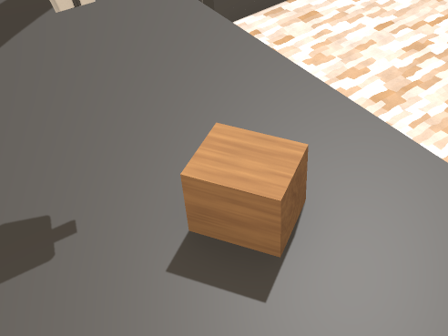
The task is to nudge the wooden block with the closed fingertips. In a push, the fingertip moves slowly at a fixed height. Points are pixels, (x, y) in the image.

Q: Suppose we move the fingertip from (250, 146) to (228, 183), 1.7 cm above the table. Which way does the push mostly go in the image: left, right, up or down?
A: down

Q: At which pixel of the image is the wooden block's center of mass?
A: (247, 188)

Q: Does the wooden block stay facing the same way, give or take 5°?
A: No
